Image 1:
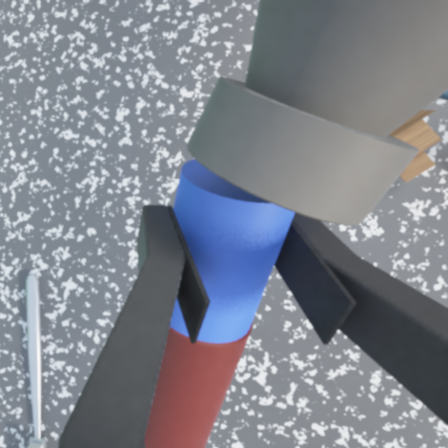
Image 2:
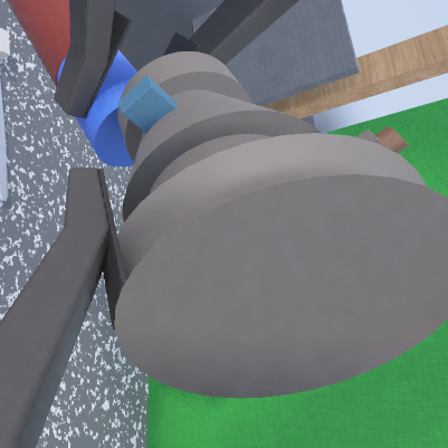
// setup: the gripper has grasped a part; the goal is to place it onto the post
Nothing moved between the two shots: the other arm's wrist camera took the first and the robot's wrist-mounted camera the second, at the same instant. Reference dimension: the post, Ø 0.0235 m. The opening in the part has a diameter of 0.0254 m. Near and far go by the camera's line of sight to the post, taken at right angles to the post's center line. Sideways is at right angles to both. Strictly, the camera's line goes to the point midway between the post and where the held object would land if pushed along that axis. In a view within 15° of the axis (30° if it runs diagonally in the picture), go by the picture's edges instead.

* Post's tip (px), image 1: [239, 177]
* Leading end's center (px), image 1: [268, 178]
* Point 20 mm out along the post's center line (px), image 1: [269, 77]
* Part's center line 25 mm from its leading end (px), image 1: [364, 22]
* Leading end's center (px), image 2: [175, 106]
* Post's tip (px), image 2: [133, 134]
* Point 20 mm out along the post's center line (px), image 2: [164, 179]
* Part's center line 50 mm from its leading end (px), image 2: [244, 237]
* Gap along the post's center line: 5.9 mm
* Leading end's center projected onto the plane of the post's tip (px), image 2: [165, 95]
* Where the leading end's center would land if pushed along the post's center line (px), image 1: [258, 208]
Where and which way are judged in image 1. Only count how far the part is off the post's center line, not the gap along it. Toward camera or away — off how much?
13.0 mm toward the camera.
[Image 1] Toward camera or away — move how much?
13.0 mm away from the camera.
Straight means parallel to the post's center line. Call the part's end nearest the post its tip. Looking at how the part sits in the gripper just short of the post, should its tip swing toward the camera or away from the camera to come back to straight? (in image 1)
Its tip should swing 8° away from the camera.
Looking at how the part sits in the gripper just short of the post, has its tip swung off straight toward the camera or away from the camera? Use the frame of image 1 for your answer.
Its tip has swung 8° toward the camera.
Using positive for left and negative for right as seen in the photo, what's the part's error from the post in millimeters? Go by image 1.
-4.8 mm
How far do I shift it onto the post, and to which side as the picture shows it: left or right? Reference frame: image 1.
4.8 mm to the left
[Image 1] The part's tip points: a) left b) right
a
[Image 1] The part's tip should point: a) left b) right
b
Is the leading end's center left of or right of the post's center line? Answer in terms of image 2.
Right
